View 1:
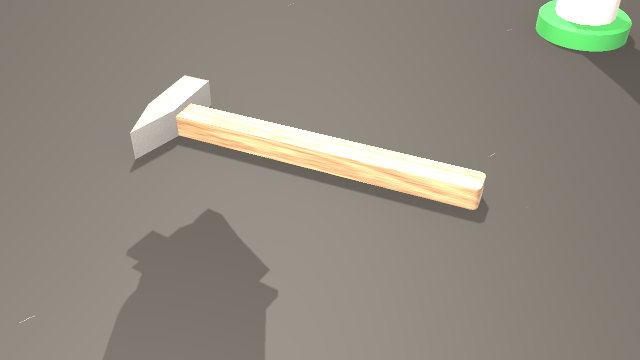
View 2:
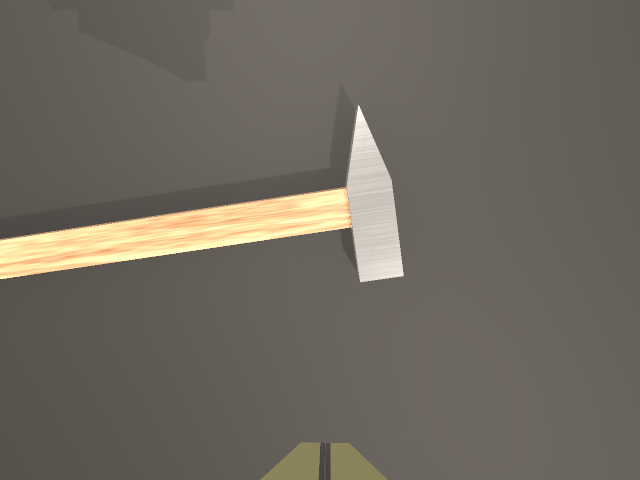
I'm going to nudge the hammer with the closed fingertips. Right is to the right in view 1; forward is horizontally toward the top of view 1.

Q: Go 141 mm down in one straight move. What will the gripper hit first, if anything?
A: Nothing
